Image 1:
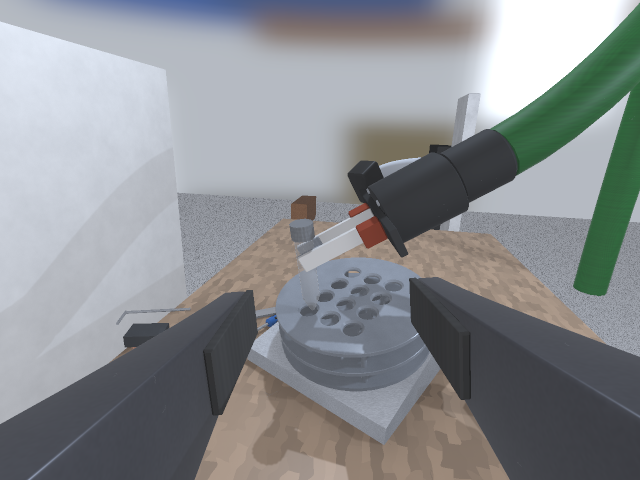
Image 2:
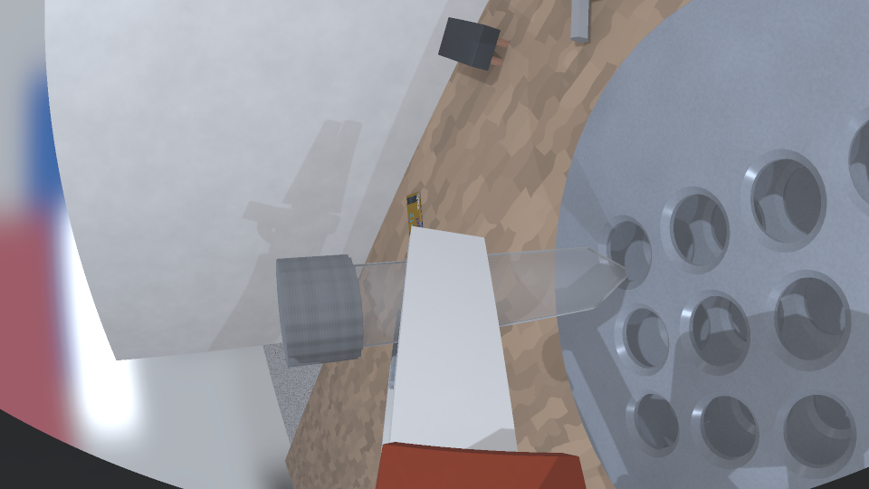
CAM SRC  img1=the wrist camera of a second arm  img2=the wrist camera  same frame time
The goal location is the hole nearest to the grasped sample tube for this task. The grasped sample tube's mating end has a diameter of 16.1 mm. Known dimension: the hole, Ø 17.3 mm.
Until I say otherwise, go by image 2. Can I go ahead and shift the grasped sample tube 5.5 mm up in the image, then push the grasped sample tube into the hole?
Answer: Yes. It's already straight, so go ahead.
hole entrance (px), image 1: (308, 309)
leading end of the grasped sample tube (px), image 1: (312, 309)
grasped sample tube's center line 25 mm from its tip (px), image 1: (309, 286)
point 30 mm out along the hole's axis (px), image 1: (304, 282)
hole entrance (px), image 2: (623, 252)
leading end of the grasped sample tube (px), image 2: (621, 273)
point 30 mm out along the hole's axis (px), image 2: (538, 265)
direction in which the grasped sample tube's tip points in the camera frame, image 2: [0.91, -0.06, 0.40]
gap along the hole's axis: 2.4 mm
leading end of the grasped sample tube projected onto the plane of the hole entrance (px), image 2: (627, 272)
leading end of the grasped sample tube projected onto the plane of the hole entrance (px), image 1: (313, 311)
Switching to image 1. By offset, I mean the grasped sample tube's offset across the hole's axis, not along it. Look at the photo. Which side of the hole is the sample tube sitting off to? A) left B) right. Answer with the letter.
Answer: B
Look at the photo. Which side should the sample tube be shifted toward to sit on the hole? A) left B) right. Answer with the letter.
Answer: A
